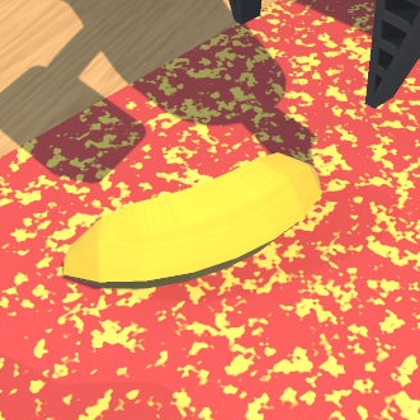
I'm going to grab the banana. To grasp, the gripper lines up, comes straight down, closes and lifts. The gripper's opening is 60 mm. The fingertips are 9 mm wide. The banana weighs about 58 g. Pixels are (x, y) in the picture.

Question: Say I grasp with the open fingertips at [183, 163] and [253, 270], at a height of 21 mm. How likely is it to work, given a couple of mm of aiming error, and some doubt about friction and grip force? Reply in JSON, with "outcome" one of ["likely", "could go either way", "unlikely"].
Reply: {"outcome": "could go either way"}
